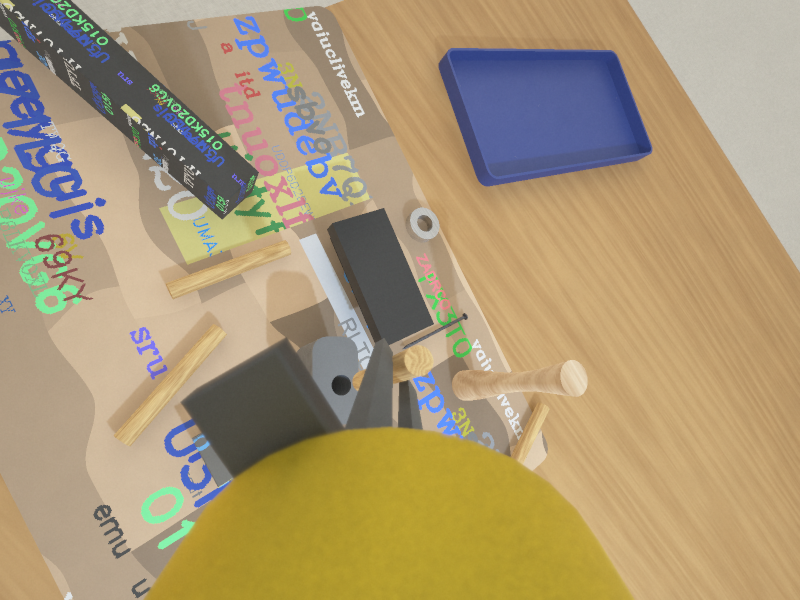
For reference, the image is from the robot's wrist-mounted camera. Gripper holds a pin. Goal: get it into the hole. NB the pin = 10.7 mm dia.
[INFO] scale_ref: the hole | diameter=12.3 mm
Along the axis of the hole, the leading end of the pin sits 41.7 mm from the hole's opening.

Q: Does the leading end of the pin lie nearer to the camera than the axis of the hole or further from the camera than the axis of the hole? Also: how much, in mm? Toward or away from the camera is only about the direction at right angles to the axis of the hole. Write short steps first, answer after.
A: Tip at (362, 381), hole at (341, 385)
Gap along the axis ≈ 41.7 mm
Pushed straight in, it lands at (337, 384)
Its miss has a component of 4.4 px nearer to the camera
Scale that way ≈ 1.61 px/mm
Offset = 4.4 / 1.61 = 2.7 mm
=> 2.7 mm nearer
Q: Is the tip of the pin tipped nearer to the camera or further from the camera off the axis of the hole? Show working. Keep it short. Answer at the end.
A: If it were straight, the pin would be seen about 21° from end-on
It's seen about 15° from end-on
Its back end leans 21 - 15 = 6° nearer to the camera, so its tip points further from the camera
=> Further
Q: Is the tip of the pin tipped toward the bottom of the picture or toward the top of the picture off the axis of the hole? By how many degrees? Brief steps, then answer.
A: Tip at (362, 381)
50 mm back along its center line: (392, 370)
If it were straight, that would be at (406, 376)
The difference has a component of 7.4 px toward the top of the picture
At about 2.46 px/mm, that's 7.4 / 2.46 = 3.0 mm
Its back end leans asin(3.0 / 50) = 3° that way, so its tip points toward the bottom of the picture
=> 3° down
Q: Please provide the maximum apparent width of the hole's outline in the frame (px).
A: 21
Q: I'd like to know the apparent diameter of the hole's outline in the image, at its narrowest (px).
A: 19
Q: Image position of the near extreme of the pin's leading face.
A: (352, 383)
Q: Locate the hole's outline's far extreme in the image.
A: (351, 383)
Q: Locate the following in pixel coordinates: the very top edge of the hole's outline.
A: (340, 374)
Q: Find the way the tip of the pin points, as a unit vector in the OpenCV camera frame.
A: [-0.30, 0.25, 0.92]
